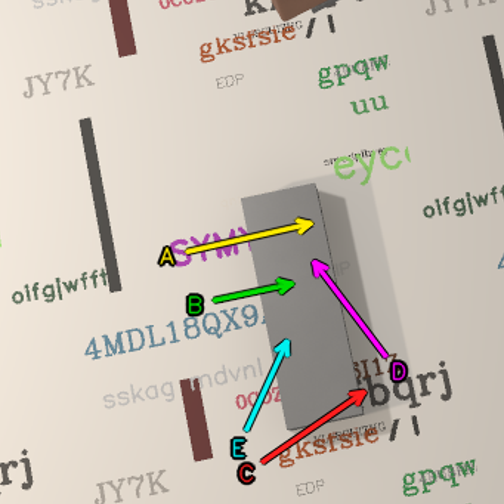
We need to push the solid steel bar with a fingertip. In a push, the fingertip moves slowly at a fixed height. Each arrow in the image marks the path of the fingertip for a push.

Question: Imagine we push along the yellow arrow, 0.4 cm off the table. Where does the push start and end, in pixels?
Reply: From (187, 251) to (310, 223)

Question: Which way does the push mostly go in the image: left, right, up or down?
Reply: right

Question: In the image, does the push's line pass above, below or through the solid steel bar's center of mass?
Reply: Above it

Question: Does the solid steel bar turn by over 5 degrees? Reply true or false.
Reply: true
